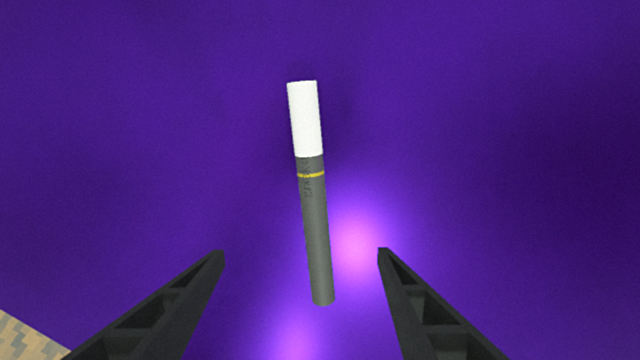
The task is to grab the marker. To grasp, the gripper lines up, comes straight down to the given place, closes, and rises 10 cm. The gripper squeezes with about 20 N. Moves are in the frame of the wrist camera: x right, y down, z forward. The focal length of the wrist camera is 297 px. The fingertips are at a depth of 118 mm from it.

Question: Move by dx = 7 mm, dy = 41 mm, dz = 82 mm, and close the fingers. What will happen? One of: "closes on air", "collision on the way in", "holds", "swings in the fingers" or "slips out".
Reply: holds
